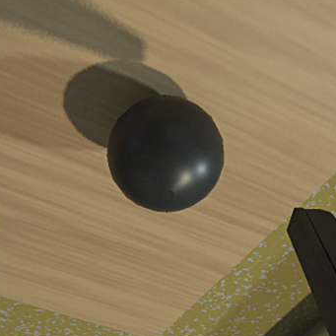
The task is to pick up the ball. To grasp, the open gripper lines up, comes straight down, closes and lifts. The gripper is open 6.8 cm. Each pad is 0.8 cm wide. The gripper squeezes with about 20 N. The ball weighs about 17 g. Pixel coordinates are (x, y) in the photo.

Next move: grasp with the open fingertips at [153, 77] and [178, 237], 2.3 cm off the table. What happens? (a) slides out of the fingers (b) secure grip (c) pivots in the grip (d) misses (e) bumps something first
b
